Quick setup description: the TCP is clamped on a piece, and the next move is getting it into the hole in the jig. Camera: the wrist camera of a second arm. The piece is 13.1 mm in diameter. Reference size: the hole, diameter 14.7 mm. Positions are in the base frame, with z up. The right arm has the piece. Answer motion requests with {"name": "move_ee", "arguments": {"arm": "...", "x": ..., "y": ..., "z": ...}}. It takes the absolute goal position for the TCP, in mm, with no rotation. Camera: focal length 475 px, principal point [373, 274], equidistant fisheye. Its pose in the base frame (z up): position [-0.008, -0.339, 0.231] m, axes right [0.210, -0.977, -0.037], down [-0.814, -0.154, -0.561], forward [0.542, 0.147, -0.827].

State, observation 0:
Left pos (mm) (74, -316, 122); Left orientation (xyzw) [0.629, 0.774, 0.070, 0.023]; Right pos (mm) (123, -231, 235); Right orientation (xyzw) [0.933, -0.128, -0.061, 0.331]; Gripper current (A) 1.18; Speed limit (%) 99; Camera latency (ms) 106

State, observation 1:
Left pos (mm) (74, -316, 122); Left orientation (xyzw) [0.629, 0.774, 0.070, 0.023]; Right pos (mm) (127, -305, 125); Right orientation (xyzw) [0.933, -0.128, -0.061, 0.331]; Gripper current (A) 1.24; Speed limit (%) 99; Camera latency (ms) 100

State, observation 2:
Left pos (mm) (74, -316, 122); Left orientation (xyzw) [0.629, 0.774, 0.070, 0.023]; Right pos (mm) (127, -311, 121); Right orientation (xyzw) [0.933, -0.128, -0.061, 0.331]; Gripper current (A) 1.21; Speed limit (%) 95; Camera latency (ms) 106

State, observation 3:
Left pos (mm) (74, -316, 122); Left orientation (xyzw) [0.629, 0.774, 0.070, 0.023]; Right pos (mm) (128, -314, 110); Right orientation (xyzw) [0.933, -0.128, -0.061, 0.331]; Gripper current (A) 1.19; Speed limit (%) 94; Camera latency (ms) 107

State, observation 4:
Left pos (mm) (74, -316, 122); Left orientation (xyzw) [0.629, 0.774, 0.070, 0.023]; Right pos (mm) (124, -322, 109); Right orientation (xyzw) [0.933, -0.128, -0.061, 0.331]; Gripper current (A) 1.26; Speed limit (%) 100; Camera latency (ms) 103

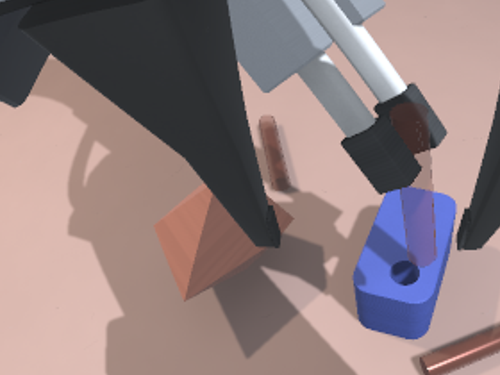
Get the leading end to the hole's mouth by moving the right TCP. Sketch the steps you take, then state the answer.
Now at (124, -322, 109)
Move by (1, 8, -16)
x: 124 + 1 = 125
y: -322 + 8 = -314
z: 109 - 16 = 93
Final answer: {"name": "move_ee", "arguments": {"arm": "right", "x": 125, "y": -314, "z": 93}}
